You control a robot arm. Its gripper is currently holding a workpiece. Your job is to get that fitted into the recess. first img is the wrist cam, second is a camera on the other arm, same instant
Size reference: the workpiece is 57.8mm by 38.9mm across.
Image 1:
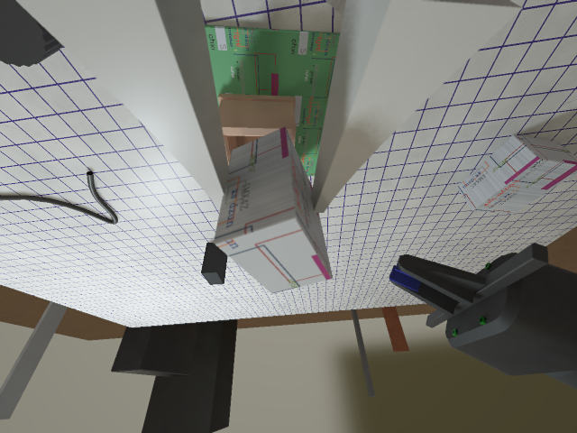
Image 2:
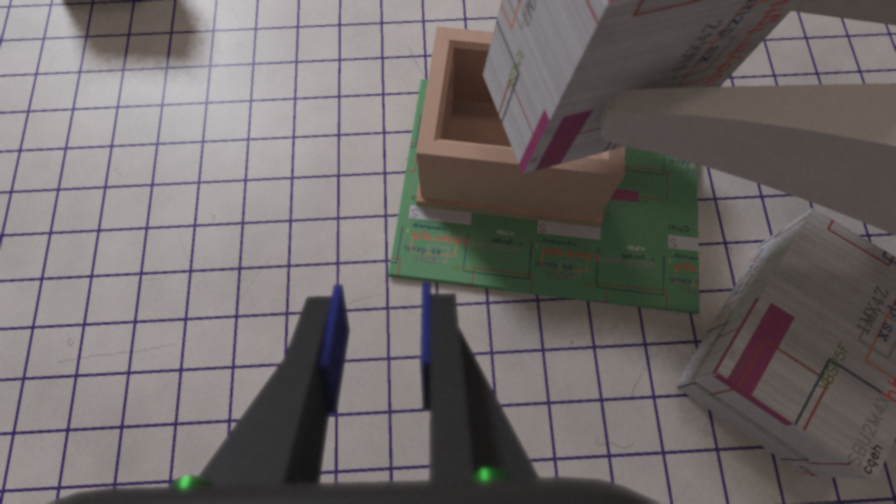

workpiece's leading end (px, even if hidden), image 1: [276, 171]
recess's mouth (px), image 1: [257, 170]
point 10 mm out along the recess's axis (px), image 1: [257, 178]
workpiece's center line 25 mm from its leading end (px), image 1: [277, 194]
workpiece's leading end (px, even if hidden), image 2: [580, 104]
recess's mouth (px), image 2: [525, 97]
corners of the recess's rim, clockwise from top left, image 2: [453, 44], [607, 59], [603, 154], [439, 136]
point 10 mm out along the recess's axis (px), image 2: [529, 81]
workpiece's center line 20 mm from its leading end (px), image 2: [599, 69]
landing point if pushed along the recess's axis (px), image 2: [568, 136]
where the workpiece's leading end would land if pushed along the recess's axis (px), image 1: [276, 153]
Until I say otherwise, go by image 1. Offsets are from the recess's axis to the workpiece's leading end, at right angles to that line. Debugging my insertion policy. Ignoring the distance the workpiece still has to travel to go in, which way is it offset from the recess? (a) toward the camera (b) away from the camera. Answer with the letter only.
a
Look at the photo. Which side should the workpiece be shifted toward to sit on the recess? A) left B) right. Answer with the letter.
A
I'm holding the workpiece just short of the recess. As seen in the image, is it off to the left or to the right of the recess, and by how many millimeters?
To the right, 15 mm
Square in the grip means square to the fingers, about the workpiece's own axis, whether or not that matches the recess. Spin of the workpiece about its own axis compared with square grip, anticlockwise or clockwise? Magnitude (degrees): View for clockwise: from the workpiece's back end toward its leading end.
26° anticlockwise
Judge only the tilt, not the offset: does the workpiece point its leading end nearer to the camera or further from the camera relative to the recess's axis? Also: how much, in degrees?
6° further
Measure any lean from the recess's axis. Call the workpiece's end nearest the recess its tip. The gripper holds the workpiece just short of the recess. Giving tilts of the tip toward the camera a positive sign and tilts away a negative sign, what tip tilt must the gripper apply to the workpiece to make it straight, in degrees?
+6°
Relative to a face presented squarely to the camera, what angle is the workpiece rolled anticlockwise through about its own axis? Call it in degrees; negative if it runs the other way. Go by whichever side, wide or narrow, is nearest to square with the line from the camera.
23
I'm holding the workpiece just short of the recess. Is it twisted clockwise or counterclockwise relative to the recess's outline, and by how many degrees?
Counterclockwise, 26 degrees.
